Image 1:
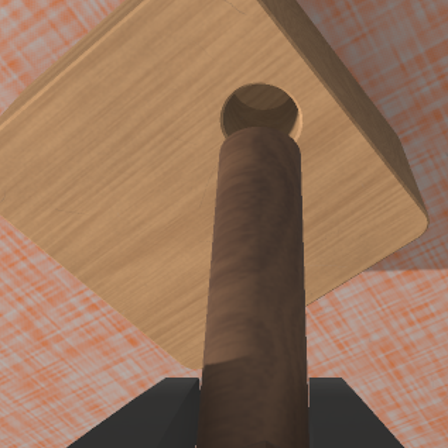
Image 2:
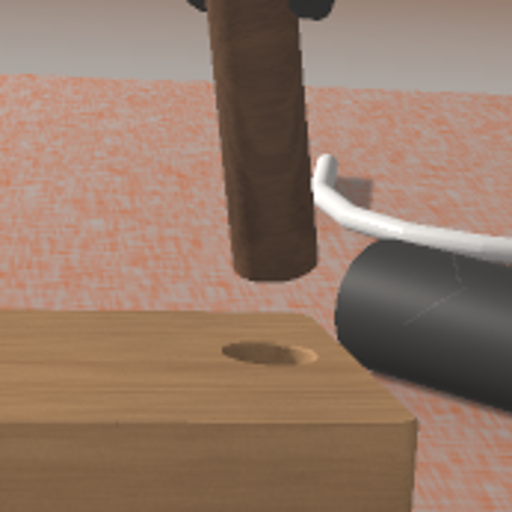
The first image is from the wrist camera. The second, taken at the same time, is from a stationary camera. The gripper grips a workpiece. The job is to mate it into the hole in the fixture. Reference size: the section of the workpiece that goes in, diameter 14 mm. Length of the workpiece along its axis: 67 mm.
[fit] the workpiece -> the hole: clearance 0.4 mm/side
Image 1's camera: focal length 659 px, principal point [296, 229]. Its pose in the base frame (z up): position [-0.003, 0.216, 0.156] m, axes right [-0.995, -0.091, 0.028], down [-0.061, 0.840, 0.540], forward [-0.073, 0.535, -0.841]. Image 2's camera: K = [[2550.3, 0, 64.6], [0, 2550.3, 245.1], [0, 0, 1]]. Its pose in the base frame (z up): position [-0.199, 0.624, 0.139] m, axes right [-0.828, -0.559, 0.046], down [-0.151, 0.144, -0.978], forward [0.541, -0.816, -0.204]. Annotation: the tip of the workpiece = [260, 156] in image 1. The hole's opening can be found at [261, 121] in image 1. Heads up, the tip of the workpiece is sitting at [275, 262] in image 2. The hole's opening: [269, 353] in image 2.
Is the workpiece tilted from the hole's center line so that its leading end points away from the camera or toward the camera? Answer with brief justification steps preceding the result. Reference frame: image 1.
Leading end at [260, 156]
50 mm back along its center line: [253, 443]
If it were straight, that would be at [251, 364]
The difference has a component of 96.5 px away from the camera
At about 6.01 px/mm, that's 96.5 / 6.01 = 16.1 mm
Its tail end leans asin(16.1 / 50) = 19° that way, so its leading end points toward the camera
Answer: toward
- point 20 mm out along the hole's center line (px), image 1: [259, 170]
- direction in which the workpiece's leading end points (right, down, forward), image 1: [-0.02, -0.78, 0.62]
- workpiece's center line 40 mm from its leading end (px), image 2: [254, 36]
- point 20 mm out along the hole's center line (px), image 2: [277, 233]
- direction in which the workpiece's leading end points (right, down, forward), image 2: [0.12, 0.88, 0.46]
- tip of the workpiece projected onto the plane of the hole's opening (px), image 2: [269, 353]
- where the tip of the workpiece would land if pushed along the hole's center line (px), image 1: [261, 121]
